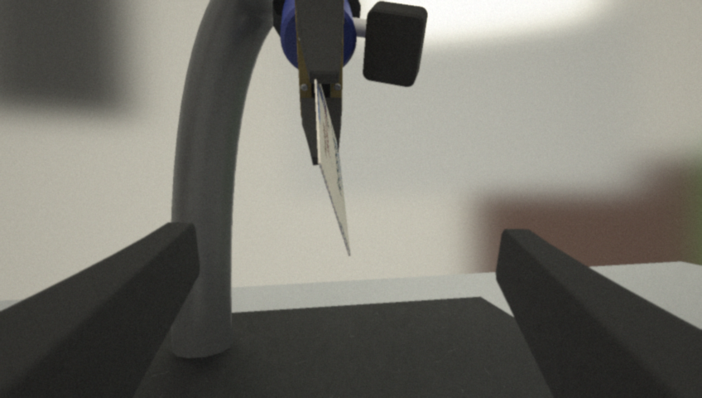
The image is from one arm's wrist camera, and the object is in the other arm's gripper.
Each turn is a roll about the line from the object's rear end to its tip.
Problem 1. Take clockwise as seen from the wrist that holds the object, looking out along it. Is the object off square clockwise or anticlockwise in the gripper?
clockwise
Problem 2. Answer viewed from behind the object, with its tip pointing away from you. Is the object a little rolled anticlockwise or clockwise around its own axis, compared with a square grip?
clockwise
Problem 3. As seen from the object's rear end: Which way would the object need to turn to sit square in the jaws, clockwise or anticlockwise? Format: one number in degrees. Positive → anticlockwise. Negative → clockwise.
13.7
